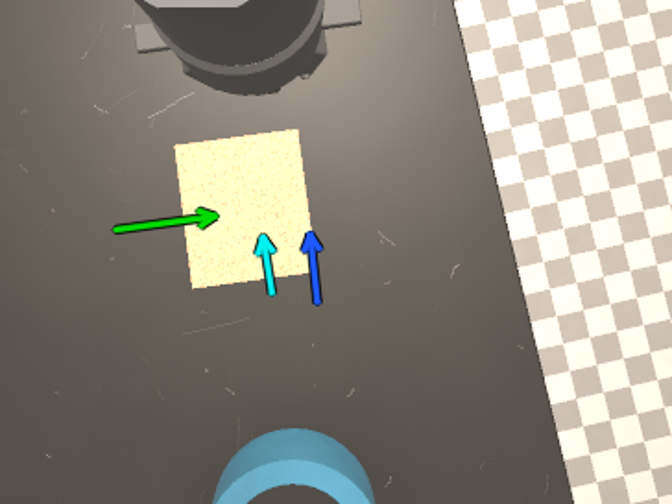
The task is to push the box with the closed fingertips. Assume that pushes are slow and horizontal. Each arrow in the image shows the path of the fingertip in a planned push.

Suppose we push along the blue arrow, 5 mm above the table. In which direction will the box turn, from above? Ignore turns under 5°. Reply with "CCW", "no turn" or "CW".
CCW
